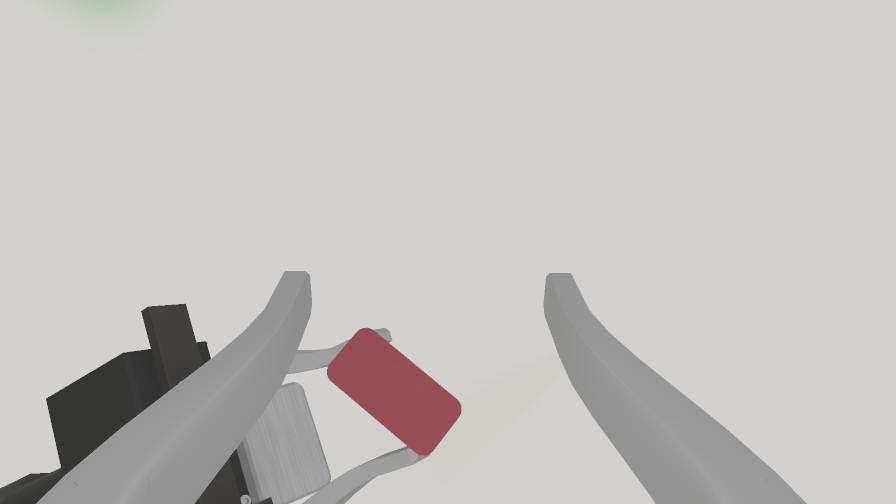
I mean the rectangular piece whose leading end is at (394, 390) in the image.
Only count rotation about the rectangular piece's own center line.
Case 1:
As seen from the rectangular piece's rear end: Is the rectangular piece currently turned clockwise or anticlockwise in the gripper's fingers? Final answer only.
clockwise
